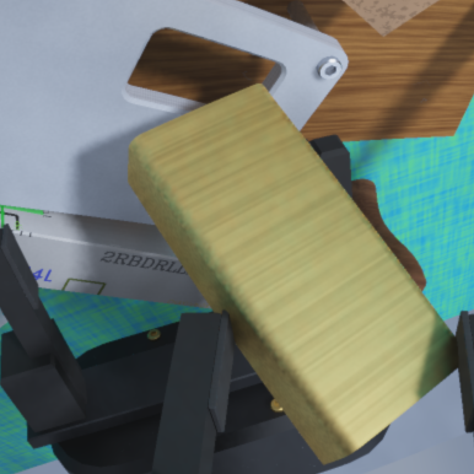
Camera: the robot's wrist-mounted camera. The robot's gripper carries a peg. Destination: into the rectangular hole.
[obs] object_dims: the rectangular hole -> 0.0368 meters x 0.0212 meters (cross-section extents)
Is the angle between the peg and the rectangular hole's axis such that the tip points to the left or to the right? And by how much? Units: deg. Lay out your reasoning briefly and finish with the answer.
Tip at (195, 133)
50 mm back along its center line: (319, 306)
If it were straight, that would be at (249, 310)
The difference has a component of 70.4 px to the right
At about 4.96 px/mm, that's 70.4 / 4.96 = 14.2 mm
Its rear end leans asin(14.2 / 50) = 16° that way, so its tip points to the left
=> 16° left

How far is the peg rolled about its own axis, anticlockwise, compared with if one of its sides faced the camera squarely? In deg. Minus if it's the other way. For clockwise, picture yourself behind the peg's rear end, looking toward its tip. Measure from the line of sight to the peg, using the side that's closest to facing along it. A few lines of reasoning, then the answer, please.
Across its tip, its midline runs from (127, 165) to (257, 105)
Square to the camera, that would run from (133, 179) to (257, 89)
So it's rolled about 25° clockwise
=> -25

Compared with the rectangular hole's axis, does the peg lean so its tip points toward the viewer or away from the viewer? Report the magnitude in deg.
20° toward

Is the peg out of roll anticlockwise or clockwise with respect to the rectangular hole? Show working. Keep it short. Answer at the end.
Across its tip, its midline runs from (127, 165) to (257, 105)
Matched to the rectangular hole, that would run from (135, 143) to (246, 125)
So it's rolled about 25° anticlockwise
=> Anticlockwise

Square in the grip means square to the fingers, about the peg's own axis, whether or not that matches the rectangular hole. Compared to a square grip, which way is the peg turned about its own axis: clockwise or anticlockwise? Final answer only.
Clockwise

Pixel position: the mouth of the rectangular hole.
(205, 81)

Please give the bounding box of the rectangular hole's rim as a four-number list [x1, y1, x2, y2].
[121, 27, 288, 127]

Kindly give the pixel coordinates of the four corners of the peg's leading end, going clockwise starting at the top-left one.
(128, 139), (266, 80), (249, 129), (127, 187)

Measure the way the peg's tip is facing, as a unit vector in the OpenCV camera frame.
[-0.59, -0.80, 0.11]

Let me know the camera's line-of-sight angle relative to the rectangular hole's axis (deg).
39

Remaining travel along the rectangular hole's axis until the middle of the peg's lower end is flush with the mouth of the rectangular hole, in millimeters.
14.5 mm

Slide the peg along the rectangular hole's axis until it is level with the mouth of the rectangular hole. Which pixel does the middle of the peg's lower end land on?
(184, 95)
